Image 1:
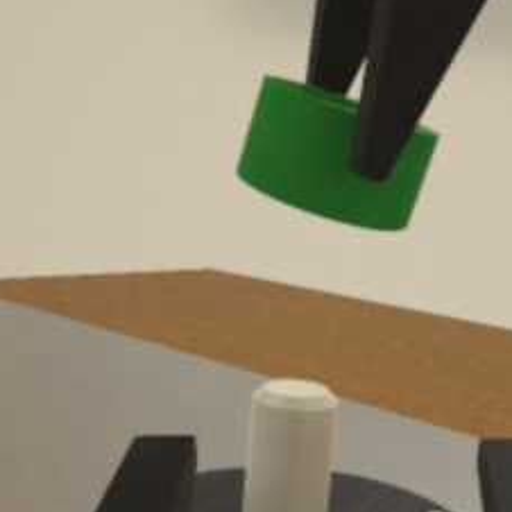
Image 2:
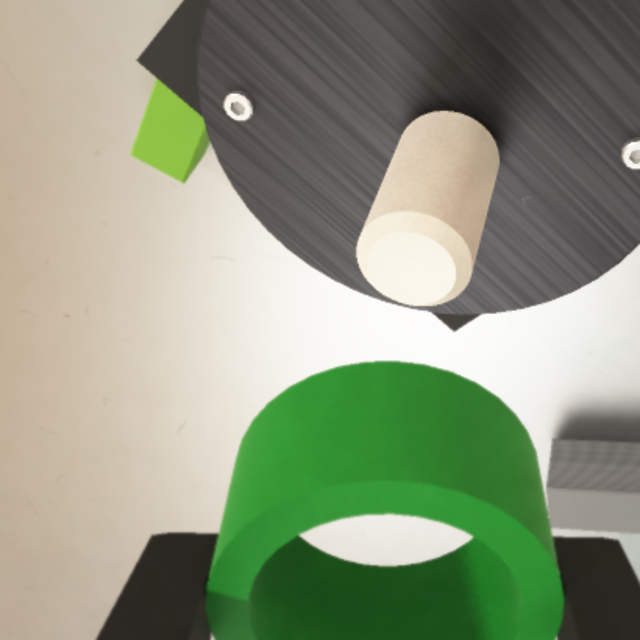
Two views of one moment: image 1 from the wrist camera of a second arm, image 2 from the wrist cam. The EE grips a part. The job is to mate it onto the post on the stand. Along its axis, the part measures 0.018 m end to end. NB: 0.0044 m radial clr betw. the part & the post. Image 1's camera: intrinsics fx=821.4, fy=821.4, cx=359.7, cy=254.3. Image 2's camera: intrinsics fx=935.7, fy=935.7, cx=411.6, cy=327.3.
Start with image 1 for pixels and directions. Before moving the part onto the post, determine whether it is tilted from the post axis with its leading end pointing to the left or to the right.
Left
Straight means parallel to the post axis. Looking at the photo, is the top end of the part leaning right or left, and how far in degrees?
Right, 12°
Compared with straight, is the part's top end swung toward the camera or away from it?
The top end is swung toward the camera.
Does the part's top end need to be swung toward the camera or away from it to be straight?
The top end needs to be swung away from the camera.
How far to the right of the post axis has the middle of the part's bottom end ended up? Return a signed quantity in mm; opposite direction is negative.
1.5
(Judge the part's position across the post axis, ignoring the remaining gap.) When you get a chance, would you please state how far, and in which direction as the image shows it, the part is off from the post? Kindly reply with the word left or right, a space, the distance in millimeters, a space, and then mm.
right 1.5 mm
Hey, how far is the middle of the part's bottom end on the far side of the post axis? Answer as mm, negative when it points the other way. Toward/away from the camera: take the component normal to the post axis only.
-4.9
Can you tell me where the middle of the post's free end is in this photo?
[296, 388]
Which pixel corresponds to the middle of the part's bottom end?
[322, 198]
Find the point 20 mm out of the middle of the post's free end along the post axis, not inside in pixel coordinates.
[306, 287]
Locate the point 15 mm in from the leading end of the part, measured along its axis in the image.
[347, 121]
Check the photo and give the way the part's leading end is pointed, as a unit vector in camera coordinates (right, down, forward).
[-0.32, 0.92, 0.23]
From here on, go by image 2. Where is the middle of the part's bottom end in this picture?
[387, 483]
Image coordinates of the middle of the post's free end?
[411, 269]
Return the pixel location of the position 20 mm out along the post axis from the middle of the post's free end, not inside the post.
[378, 367]
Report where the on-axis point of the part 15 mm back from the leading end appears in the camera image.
[385, 589]
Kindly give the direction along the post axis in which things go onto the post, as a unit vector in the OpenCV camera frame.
[0.20, -0.66, 0.73]
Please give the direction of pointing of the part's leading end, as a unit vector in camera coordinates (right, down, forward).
[-0.01, -0.54, 0.84]
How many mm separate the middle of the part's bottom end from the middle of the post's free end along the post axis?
37.6 mm
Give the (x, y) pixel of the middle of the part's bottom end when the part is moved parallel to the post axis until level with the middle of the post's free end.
[447, 273]
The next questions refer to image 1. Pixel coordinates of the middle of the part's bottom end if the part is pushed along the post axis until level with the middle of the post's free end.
[303, 395]
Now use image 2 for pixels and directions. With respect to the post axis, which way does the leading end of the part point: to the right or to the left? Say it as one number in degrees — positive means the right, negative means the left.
-10
